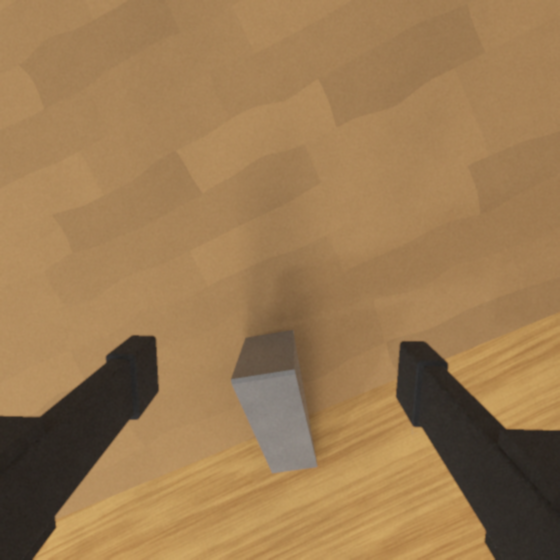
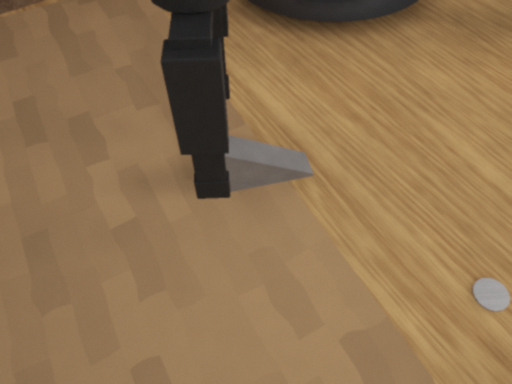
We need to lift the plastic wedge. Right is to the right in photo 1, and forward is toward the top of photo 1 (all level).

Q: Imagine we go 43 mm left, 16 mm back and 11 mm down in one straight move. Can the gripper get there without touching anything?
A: No.
